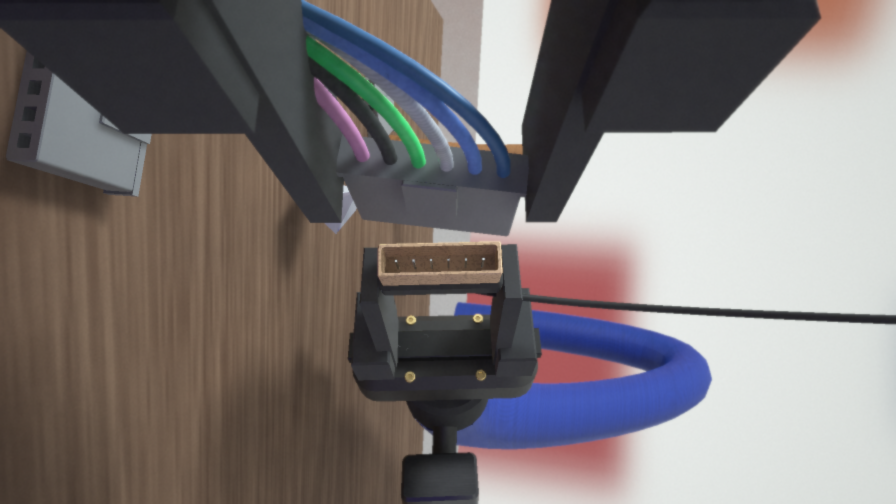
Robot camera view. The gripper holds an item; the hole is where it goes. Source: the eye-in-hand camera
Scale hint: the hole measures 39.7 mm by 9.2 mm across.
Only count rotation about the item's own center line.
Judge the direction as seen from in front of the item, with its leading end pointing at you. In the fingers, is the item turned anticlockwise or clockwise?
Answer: Anticlockwise
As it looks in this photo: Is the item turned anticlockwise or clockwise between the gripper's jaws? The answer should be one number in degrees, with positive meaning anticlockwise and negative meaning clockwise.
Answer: -7
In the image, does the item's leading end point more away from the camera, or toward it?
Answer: Away
